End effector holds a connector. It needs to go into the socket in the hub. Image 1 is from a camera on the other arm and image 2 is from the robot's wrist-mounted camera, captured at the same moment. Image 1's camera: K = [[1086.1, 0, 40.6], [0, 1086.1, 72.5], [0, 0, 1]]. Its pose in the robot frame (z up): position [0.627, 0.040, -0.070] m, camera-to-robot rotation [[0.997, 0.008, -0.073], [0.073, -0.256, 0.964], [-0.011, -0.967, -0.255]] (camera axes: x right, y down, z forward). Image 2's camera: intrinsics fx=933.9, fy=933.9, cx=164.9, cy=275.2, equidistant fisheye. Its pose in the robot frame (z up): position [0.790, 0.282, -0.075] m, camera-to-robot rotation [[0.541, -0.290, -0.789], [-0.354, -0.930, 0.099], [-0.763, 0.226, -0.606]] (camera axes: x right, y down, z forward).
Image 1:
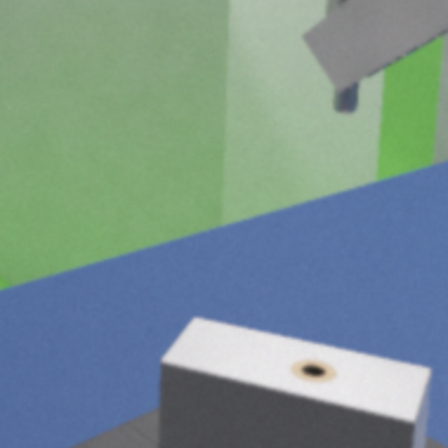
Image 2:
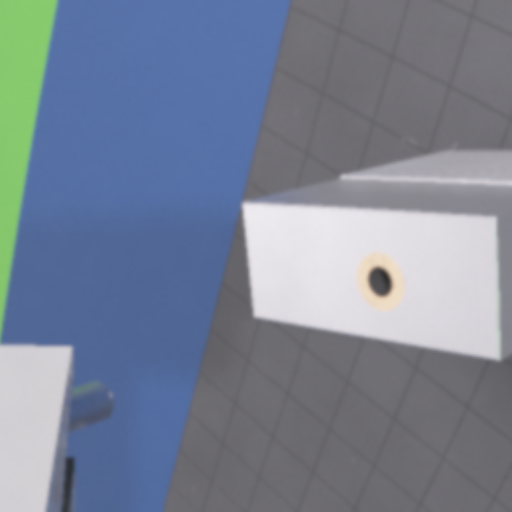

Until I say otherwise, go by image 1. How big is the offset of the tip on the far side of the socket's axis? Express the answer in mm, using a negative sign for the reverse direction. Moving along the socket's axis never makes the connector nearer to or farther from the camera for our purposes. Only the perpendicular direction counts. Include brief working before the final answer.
Image 1: tip at [344, 111], socket at [313, 370]
Image 2: tip at [105, 398], socket at [380, 281]
Let g be the gap along the axis, d the offset away from image 1's camera, and s the offset to the right in image 1
s ≈ 3.5 mm
In image 1 it looks 57.8 mm out along the axis: 0.87 g + 0.49 d = 57.8
In image 2 it looks 1.8 mm across the axis (down is positive): -0.98 d + 0.18 s = 1.8
Solving: g = 67.1 mm, d = -1.2 mm
Answer: -1.2
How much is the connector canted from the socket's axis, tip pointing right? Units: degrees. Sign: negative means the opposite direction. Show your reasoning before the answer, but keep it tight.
Tip at [344, 111]
10 mm back along its center line: [347, 68]
If it were straight, that would be at [347, 69]
The difference has a component of 0.1 px right
At about 4.61 px/mm, that's 0.1 / 4.61 = 0.0 mm
Its back end leans asin(0.0 / 10) = 0° that way
Answer: 0
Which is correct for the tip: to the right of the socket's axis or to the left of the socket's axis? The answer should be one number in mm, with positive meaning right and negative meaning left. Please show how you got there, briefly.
Tip at [344, 111], socket at [313, 370]
Gap along the axis ≈ 67.1 mm
Pushed straight in, it lands at [328, 375]
Its miss has a component of 14.8 px right
Scale that way ≈ 4.25 px/mm
Offset = 14.8 / 4.25 = 3.5 mm
Answer: 3.5
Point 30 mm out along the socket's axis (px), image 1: [320, 258]
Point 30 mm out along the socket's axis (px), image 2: [270, 323]
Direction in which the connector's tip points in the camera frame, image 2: [0.77, -0.21, 0.61]
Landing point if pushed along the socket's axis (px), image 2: [395, 286]
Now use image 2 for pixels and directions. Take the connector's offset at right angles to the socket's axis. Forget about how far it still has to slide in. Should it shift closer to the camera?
No
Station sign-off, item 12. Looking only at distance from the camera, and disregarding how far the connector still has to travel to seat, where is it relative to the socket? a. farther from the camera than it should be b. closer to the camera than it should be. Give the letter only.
b
